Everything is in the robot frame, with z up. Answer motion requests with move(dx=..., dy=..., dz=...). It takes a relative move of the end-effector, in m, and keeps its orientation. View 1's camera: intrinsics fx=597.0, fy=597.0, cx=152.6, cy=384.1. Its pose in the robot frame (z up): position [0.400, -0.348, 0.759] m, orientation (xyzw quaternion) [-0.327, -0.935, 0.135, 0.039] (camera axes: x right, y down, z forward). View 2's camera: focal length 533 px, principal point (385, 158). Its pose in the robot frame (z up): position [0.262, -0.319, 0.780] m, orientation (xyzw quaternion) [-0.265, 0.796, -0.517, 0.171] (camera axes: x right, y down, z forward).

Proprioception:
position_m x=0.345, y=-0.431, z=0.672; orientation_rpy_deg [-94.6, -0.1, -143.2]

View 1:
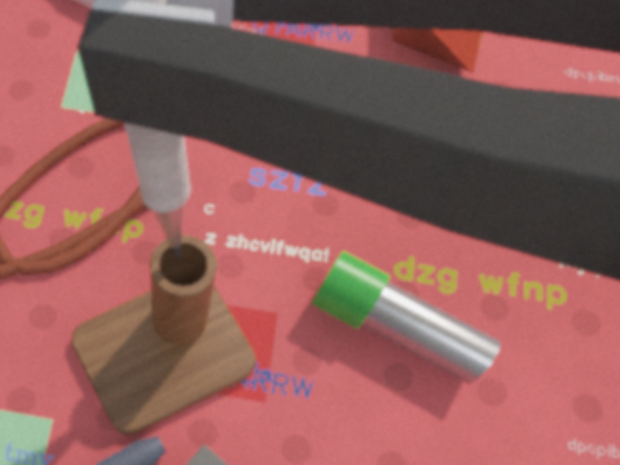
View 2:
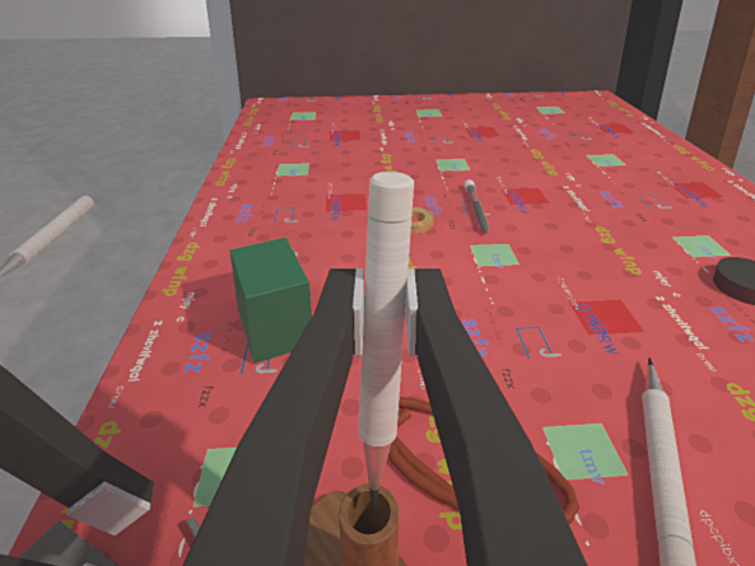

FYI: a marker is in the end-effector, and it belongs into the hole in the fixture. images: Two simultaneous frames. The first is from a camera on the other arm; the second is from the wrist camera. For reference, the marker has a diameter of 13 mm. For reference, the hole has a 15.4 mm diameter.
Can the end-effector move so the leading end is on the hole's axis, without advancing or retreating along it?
move(dx=0.000, dy=0.003, dz=0.000)
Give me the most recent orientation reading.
[-94.6, -0.1, -143.2]
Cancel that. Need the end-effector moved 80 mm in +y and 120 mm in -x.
move(dx=-0.120, dy=0.080, dz=0.000)
